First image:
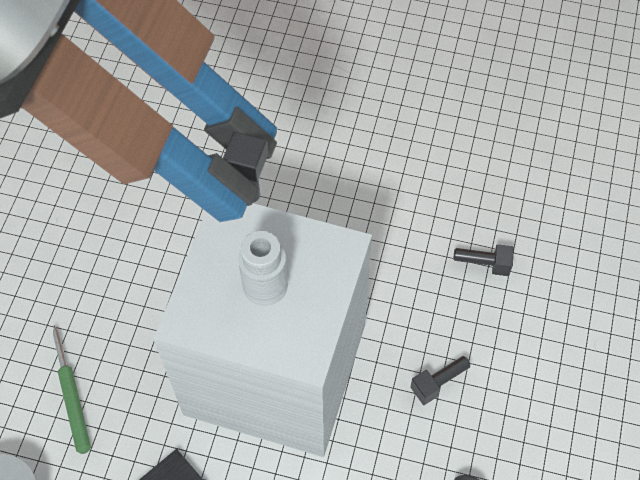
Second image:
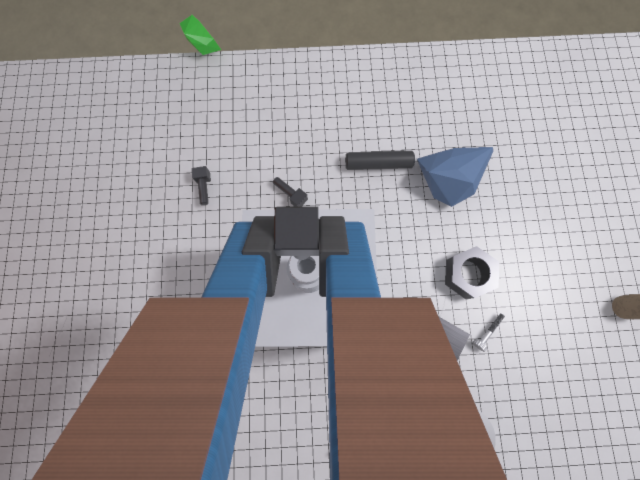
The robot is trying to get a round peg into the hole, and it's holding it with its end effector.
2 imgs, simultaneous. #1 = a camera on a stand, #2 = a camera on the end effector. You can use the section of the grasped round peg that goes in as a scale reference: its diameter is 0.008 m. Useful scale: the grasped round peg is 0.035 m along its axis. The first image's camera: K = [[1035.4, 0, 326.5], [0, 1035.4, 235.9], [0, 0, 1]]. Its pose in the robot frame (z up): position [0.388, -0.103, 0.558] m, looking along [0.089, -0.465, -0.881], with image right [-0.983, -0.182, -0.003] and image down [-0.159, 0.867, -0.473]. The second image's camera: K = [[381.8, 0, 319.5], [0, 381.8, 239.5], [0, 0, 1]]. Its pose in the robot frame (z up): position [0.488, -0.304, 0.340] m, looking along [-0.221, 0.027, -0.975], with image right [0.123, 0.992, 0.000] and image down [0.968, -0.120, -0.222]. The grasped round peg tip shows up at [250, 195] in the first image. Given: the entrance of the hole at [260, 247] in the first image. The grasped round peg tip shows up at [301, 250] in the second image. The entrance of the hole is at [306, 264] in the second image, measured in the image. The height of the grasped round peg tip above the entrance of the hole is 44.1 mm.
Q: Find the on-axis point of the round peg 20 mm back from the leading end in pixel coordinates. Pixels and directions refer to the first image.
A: [247, 169]
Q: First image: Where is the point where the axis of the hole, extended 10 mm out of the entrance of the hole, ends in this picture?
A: [259, 236]
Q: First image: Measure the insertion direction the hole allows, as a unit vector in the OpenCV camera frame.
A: [0.00, 0.47, 0.88]
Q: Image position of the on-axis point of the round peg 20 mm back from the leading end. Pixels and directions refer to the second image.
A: [298, 238]
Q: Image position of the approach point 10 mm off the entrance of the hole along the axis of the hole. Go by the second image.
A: [305, 261]
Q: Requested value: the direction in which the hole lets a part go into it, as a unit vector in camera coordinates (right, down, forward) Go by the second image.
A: [0.00, 0.22, 0.97]
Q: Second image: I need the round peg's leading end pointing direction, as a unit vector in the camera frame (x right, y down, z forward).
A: [0.00, 0.22, 0.97]
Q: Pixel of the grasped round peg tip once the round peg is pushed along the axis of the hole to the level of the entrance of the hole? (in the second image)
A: [305, 267]
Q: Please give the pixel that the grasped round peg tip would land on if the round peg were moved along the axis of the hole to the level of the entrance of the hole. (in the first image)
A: [257, 246]
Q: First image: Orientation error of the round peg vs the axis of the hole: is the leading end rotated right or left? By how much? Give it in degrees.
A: 0 degrees
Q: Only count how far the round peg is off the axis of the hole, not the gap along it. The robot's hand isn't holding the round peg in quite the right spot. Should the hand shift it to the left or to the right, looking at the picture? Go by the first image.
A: It should shift it to the right.
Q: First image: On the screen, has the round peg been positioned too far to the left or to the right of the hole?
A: It has been positioned too far to the left.
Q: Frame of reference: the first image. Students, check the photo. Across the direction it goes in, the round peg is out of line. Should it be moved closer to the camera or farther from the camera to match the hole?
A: Closer
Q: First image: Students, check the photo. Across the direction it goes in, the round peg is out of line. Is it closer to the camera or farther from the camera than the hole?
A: Farther
